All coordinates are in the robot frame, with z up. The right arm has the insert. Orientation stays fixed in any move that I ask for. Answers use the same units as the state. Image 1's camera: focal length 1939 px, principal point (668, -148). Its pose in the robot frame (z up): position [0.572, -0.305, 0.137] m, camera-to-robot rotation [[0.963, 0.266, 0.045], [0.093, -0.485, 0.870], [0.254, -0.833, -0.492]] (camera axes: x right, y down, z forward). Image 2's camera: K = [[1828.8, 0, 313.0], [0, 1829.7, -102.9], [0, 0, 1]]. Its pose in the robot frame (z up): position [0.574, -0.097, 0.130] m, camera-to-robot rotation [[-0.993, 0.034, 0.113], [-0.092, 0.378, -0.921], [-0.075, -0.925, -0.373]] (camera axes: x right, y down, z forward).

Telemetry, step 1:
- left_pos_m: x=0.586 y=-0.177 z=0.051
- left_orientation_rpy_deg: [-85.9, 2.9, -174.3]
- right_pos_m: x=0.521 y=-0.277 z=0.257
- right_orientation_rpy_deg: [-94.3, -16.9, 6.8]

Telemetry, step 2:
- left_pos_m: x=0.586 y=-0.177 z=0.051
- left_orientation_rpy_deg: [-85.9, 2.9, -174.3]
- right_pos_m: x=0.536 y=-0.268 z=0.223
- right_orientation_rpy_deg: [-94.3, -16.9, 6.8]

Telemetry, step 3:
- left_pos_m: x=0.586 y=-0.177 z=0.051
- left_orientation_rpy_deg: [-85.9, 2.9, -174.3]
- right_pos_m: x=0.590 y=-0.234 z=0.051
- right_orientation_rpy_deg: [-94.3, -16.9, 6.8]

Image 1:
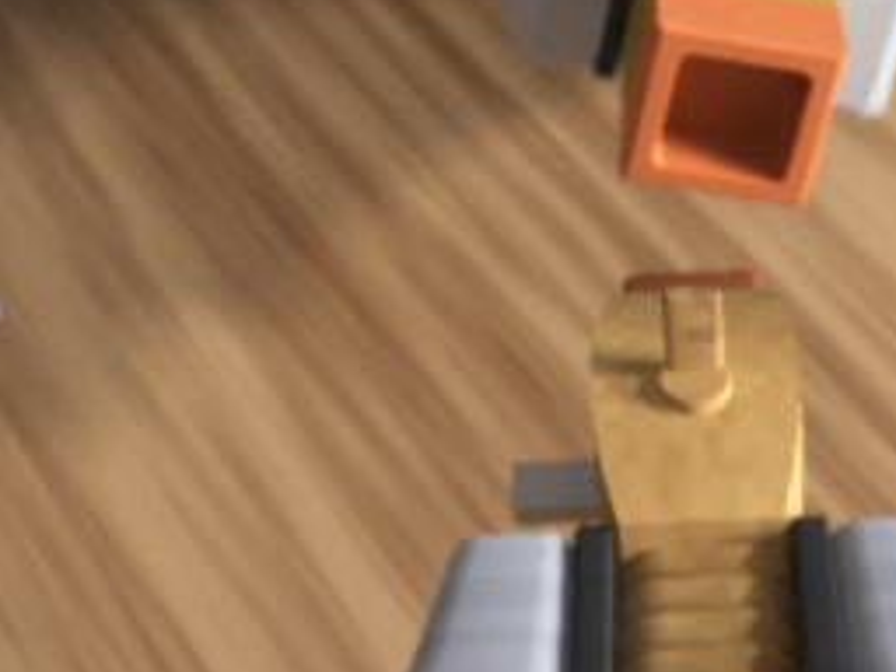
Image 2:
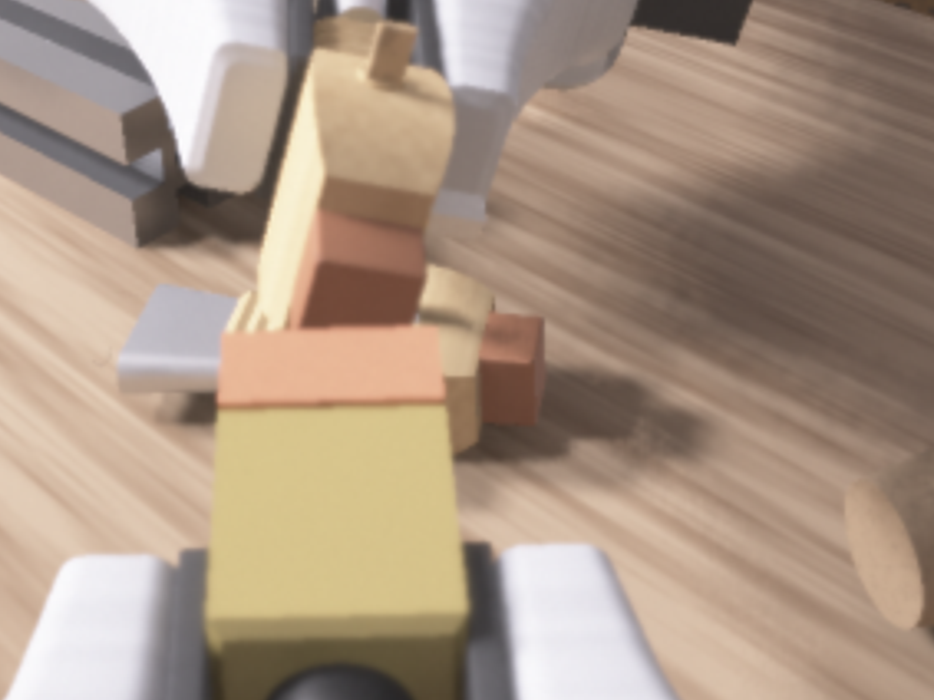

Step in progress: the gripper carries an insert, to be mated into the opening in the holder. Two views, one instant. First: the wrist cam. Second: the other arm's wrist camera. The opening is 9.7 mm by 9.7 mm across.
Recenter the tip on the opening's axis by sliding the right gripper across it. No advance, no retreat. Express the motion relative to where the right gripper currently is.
x=0.002 y=0.001 z=0.005

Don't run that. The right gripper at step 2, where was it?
x=0.536 y=-0.268 z=0.223

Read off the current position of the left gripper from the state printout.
x=0.586 y=-0.177 z=0.051
